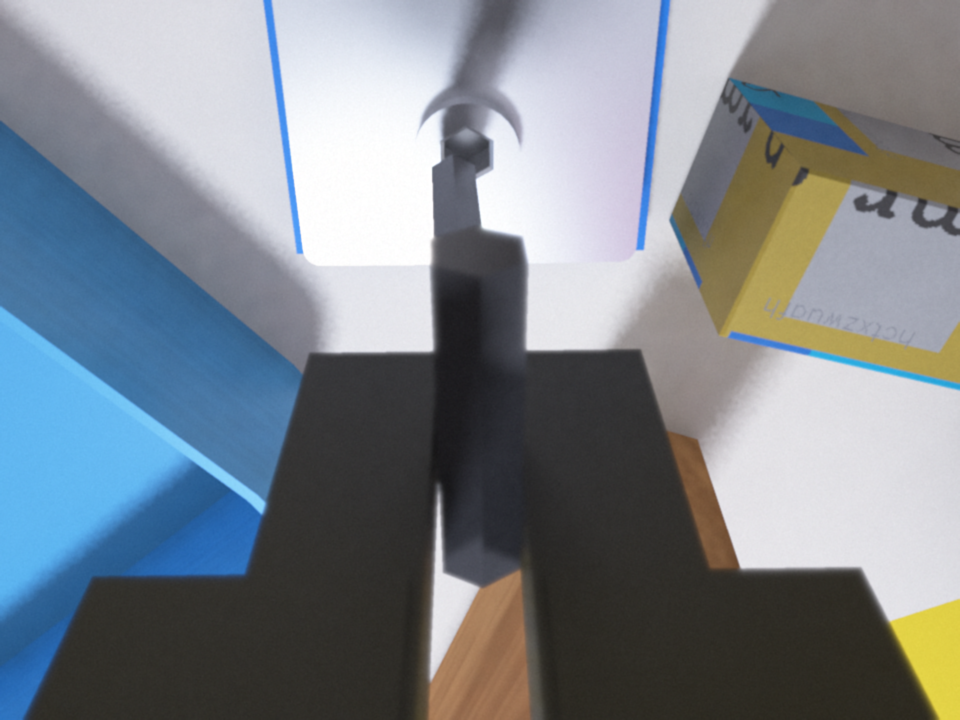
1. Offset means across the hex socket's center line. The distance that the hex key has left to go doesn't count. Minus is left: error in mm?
-2.3 mm

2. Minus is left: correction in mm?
2.3 mm

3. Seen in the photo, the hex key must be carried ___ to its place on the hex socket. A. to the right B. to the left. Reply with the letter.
A

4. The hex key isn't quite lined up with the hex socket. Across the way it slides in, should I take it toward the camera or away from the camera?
toward

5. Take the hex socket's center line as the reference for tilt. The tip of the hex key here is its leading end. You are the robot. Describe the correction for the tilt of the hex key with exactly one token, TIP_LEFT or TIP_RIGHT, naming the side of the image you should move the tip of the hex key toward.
TIP_RIGHT

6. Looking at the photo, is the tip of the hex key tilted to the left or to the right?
To the left.
